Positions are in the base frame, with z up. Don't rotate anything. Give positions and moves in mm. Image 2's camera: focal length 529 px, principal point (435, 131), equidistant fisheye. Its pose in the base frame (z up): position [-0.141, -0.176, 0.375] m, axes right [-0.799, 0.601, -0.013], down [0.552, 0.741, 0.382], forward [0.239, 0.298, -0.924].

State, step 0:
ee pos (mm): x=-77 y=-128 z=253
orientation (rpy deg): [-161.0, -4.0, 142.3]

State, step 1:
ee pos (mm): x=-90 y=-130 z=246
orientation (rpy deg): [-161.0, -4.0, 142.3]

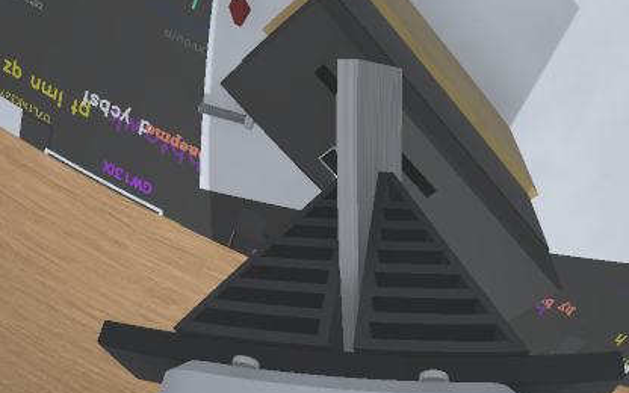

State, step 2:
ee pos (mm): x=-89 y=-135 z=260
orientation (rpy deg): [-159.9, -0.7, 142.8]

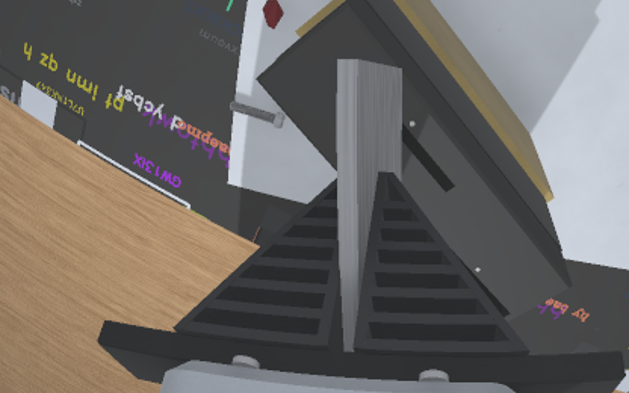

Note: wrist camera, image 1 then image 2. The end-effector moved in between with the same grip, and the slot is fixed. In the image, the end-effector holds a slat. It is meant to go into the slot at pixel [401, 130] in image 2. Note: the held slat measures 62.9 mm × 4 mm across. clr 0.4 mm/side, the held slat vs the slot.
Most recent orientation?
[-159.9, -0.7, 142.8]
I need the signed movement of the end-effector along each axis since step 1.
x=1 y=-5 z=14
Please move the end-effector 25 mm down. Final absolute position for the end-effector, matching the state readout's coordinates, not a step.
x=-89 y=-135 z=235
